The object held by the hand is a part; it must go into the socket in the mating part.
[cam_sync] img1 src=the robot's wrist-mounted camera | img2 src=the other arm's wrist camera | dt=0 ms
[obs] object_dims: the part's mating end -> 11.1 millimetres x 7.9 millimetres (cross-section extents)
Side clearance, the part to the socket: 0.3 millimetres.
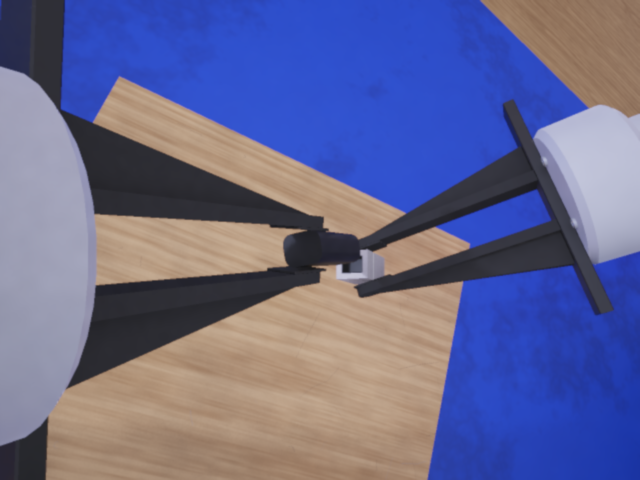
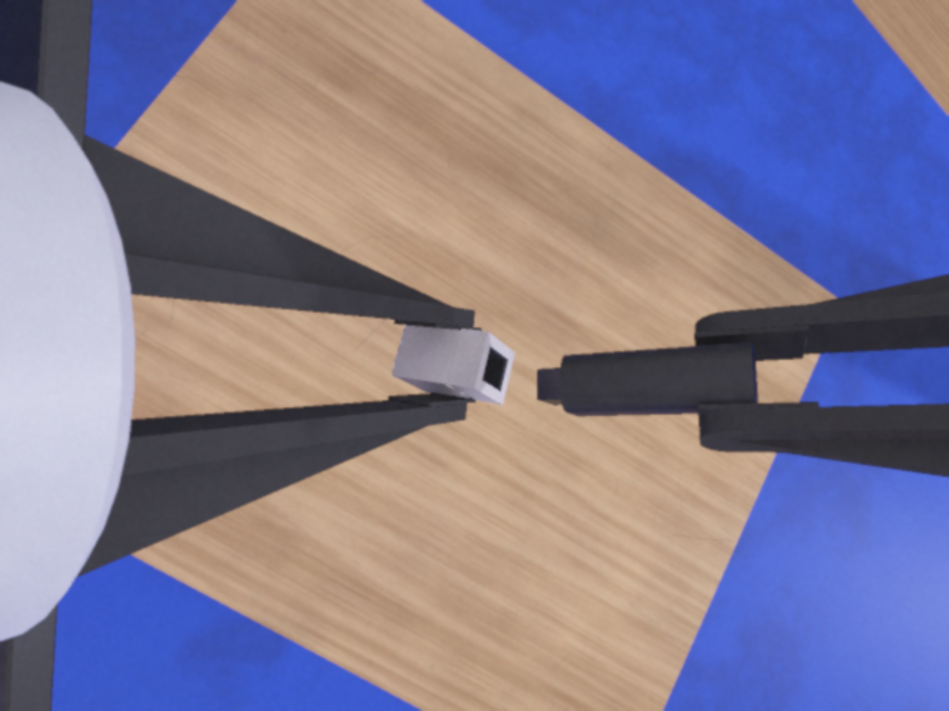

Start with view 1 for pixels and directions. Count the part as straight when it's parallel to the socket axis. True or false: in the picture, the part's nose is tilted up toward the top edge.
True
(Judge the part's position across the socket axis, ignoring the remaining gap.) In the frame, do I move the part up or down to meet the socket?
down
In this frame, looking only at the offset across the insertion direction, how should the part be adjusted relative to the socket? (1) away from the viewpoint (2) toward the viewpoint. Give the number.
1
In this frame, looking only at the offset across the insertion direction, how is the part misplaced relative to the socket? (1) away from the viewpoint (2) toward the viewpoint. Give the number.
2
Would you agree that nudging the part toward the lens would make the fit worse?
Yes
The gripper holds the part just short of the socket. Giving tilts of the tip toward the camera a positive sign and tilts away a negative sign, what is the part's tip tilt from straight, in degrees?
-5°
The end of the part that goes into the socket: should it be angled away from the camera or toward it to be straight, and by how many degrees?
Toward the camera, 5°
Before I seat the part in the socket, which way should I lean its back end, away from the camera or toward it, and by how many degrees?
Away from the camera, by 5 degrees.
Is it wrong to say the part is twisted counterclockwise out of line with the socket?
No
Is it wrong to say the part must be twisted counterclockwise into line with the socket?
Yes
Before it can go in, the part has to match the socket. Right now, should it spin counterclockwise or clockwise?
clockwise
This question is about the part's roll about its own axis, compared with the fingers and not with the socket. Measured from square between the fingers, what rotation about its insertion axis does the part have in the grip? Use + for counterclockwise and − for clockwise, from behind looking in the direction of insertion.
15°
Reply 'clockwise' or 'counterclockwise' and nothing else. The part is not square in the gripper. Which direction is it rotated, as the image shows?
counterclockwise
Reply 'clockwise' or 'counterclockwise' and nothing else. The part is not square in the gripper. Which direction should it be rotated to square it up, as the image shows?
clockwise
